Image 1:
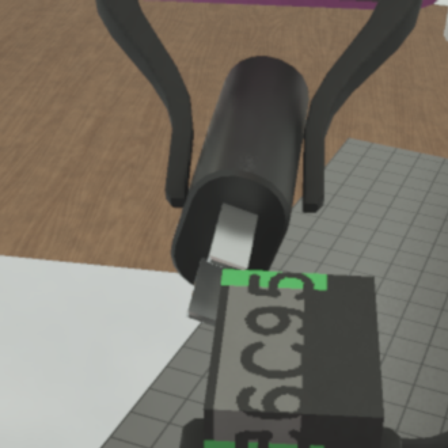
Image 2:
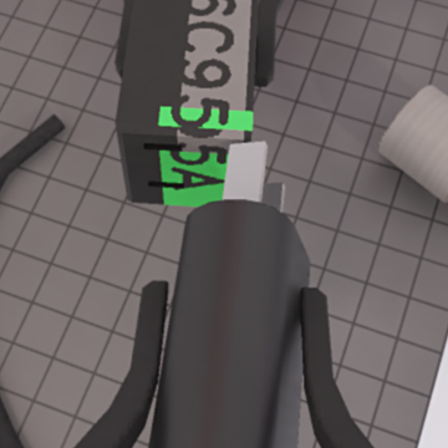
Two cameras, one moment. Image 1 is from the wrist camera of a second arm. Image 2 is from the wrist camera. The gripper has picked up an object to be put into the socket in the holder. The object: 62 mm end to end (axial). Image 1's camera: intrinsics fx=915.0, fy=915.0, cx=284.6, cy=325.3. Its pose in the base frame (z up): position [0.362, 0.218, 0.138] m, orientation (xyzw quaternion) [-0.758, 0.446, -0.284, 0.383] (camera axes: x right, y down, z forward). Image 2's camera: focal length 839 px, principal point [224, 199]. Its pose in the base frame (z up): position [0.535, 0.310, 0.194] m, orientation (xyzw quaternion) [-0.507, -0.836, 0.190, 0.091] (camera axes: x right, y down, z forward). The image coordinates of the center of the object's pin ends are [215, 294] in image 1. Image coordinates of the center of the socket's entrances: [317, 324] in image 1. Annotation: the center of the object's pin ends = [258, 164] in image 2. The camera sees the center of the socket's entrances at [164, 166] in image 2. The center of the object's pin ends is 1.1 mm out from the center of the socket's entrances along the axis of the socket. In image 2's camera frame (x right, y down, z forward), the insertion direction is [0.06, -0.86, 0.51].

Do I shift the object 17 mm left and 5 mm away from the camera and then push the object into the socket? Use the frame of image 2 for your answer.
No. Swing the object's rear end 3° right, pivoting on its tip. Twist it 18° clockwise, as seen from its rear end. Then make that move, and push it straight in.

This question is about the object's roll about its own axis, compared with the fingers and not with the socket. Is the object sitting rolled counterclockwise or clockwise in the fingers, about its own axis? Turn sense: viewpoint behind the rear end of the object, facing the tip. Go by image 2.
Counterclockwise
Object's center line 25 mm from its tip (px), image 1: [235, 209]
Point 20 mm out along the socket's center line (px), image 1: [318, 254]
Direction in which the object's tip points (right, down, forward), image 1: [-0.09, 0.65, -0.75]
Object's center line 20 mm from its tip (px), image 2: [247, 262]
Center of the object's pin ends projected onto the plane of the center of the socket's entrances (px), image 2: [258, 159]
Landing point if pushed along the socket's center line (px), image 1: [214, 298]

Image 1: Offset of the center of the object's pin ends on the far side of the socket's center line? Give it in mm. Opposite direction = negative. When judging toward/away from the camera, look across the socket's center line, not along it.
-4

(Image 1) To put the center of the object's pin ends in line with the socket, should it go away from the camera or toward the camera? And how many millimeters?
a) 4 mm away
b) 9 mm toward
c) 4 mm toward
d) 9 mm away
a
